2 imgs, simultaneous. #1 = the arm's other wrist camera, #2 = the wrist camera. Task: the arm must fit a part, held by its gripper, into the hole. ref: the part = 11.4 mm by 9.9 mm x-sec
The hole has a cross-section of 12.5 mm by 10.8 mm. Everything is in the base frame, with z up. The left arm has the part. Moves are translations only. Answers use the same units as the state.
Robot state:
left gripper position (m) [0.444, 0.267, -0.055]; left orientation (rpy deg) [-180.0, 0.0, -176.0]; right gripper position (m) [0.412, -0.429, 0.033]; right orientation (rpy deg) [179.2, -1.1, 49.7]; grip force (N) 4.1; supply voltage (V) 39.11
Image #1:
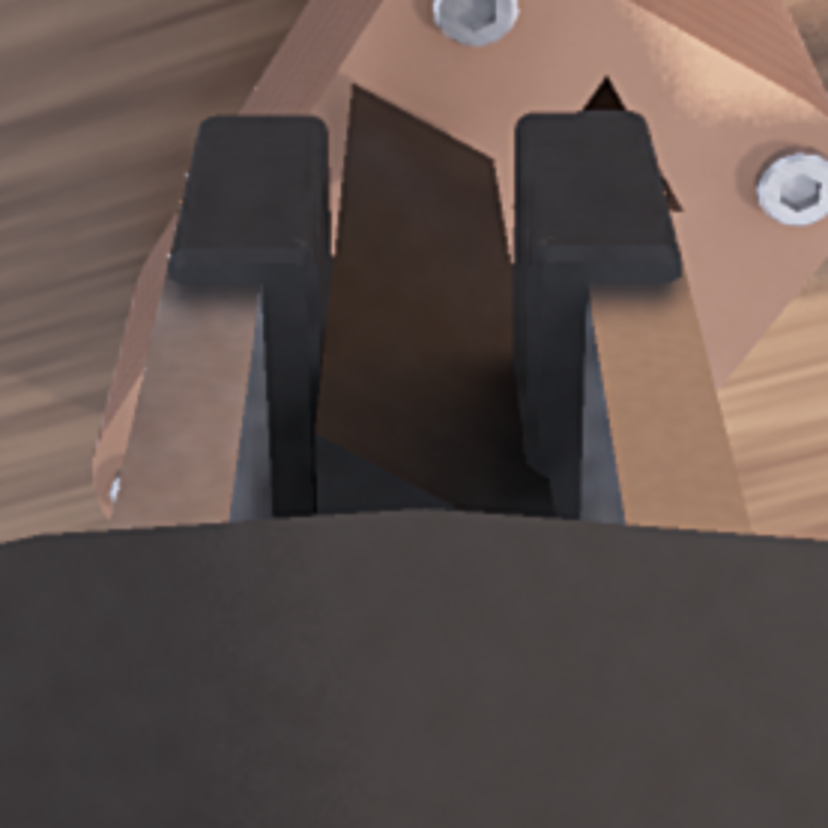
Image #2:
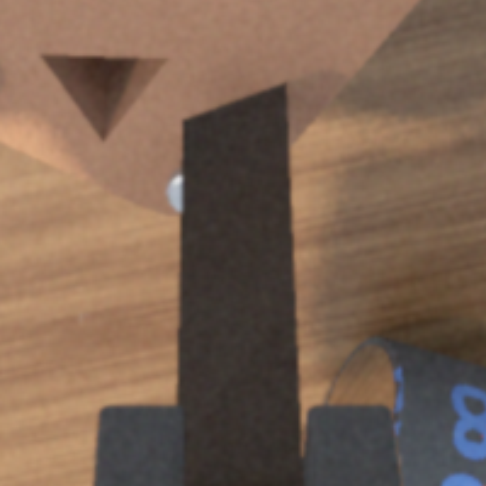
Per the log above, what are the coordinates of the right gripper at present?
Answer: [0.412, -0.429, 0.033]

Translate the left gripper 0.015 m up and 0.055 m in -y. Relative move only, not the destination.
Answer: [0.000, -0.055, 0.015]

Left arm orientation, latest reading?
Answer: [-180.0, 0.0, -176.0]
